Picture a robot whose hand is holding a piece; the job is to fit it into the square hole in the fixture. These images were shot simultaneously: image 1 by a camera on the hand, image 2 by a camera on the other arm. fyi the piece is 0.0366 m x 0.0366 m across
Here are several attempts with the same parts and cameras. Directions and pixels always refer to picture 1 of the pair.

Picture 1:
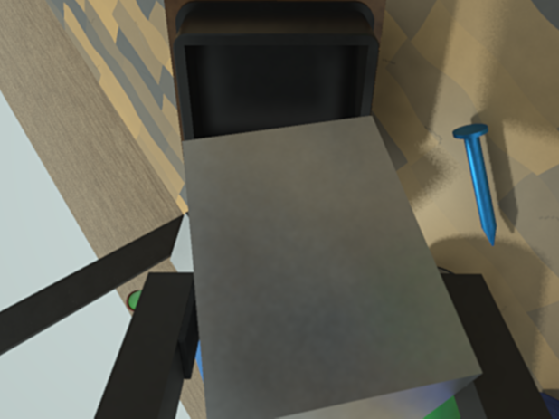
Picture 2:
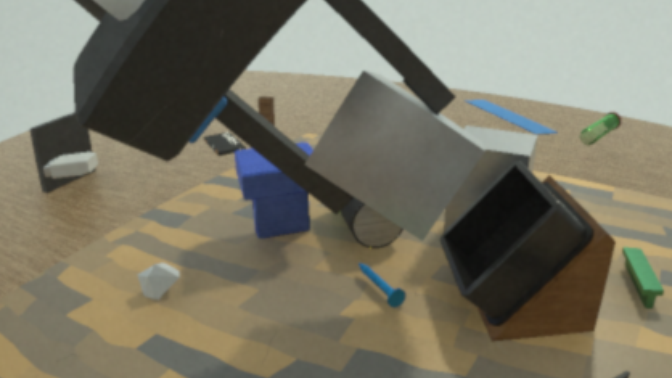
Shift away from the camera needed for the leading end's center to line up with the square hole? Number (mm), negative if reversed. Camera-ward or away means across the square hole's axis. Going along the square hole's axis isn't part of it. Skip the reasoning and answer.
-3.1

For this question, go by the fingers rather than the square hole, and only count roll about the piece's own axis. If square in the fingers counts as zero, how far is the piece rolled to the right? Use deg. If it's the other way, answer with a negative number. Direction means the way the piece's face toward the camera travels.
2

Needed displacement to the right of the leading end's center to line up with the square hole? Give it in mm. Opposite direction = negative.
0.1

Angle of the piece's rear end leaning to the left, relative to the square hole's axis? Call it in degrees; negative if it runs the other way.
-9

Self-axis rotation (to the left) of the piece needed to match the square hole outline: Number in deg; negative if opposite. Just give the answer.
-1

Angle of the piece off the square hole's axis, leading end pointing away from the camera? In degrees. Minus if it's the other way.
-18

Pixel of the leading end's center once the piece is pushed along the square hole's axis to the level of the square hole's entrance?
x=276, y=135

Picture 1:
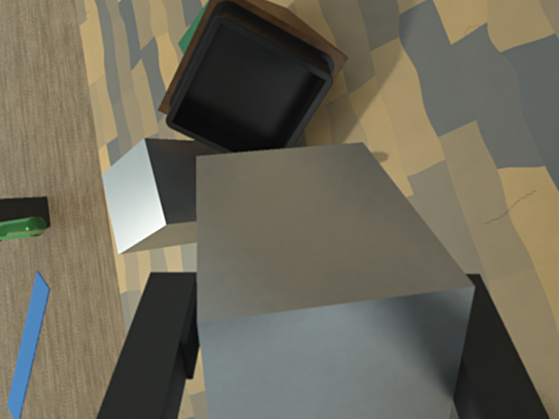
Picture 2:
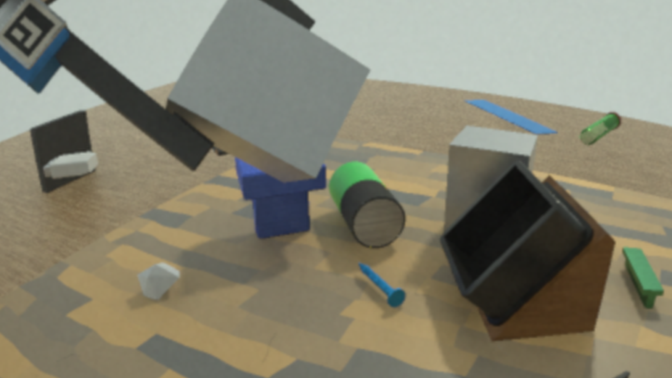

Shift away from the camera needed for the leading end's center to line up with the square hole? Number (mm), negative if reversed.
-0.7

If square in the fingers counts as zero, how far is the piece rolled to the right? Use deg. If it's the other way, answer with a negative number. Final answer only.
0

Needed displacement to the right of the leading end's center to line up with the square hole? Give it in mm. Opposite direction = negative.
-13.0

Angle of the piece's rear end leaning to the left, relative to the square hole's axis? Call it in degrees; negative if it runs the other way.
-9

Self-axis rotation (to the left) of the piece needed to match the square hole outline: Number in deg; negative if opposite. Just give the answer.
-30

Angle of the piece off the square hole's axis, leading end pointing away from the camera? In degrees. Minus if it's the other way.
3

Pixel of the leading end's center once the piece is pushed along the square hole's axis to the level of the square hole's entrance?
x=282, y=107
